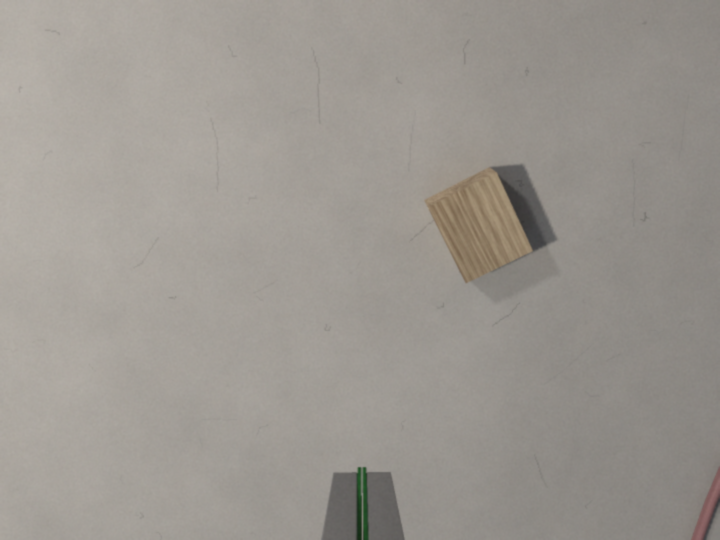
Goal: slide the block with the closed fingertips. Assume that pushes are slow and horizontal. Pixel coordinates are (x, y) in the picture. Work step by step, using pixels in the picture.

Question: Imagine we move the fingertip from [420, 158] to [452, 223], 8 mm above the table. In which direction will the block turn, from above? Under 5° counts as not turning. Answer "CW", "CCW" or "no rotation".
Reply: Center of mass: [477, 225]
Looking along the push, its line passes 9 mm right of the center of mass.
Pushing on the right turns it counterclockwise.
Answer: CCW
